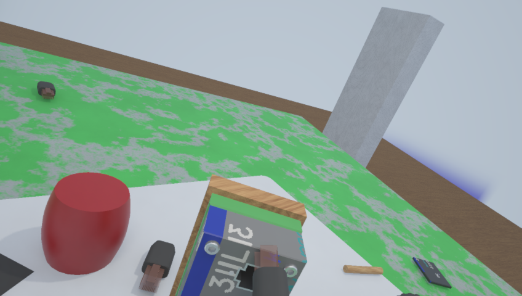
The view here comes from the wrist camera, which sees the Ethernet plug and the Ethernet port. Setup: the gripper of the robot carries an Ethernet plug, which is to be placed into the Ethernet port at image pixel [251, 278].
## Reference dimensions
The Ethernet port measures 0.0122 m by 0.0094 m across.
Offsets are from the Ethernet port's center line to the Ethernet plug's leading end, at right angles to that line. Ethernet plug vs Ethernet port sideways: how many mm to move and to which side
7.2 mm, left
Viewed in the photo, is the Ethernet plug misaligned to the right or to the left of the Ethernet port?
Right
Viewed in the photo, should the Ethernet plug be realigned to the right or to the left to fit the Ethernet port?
Left
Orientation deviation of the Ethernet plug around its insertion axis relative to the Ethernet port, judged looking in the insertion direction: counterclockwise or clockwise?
counterclockwise
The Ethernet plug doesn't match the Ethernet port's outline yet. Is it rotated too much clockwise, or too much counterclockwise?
It's rotated too much counterclockwise.
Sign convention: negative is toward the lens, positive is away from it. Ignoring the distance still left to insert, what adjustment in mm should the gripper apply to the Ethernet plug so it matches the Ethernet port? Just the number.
12.1
